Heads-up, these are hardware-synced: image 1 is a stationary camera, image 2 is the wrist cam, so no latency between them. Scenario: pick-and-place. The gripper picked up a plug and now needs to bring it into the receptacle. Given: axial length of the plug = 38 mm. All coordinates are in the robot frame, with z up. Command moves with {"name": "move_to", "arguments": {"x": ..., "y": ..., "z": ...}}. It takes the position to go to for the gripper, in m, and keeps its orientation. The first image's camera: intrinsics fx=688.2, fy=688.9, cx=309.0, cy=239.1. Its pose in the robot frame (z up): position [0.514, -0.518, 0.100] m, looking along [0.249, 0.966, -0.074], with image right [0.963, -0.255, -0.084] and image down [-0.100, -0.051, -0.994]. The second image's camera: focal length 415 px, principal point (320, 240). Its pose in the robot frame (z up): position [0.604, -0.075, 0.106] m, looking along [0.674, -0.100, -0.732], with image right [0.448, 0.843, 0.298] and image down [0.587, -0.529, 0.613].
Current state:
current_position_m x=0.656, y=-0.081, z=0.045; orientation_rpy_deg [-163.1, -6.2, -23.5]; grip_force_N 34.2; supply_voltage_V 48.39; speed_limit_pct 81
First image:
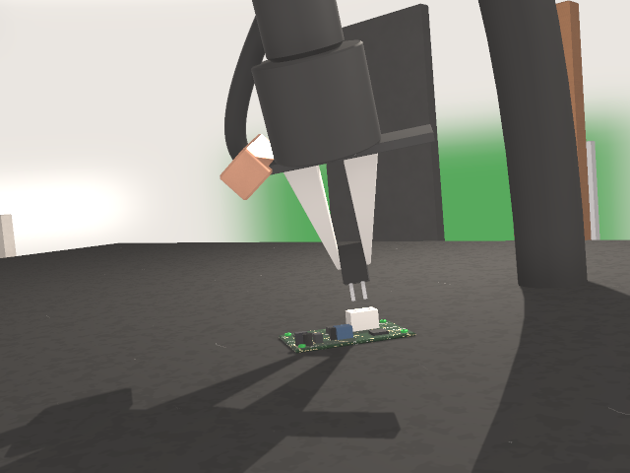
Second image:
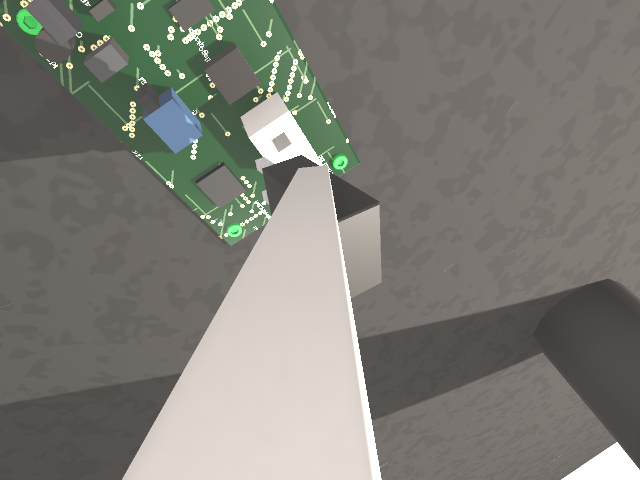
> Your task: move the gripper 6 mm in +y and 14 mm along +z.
{"name": "move_to", "arguments": {"x": 0.656, "y": -0.075, "z": 0.059}}
